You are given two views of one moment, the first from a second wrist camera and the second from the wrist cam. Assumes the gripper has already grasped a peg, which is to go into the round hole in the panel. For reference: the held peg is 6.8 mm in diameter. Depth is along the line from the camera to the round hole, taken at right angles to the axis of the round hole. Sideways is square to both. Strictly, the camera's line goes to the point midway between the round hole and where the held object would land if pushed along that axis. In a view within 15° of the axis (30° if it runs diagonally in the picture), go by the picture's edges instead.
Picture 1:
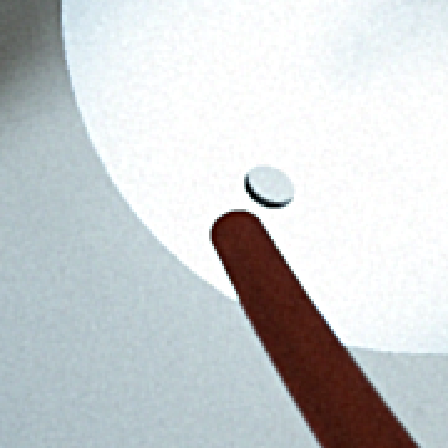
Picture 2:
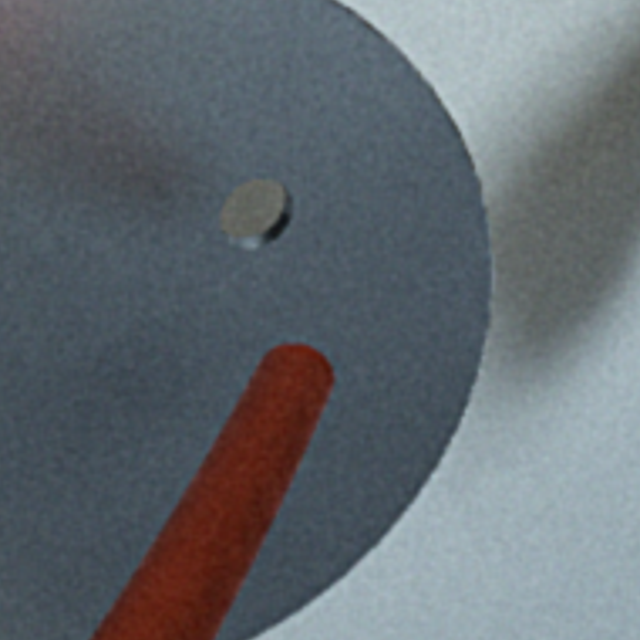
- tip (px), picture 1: (237, 233)
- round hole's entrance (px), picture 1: (269, 187)
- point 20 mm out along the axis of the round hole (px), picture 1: (226, 265)
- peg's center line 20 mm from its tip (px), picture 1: (294, 332)
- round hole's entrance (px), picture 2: (256, 214)
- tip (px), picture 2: (295, 377)
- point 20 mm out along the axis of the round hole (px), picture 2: (325, 306)
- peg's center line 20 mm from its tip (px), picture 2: (224, 515)
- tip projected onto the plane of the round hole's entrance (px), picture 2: (227, 269)
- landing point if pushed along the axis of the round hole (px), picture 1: (282, 151)
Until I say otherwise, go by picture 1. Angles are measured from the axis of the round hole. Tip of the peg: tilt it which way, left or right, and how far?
27° to the right
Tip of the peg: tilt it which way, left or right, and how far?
27° to the right
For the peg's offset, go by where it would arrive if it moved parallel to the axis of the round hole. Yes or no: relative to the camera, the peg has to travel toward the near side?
No
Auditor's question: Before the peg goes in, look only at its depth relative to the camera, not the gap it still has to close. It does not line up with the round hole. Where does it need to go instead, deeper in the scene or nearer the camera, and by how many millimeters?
Deeper in the scene, 6.3 mm
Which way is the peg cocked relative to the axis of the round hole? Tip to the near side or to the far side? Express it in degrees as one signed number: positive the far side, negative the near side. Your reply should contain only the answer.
17
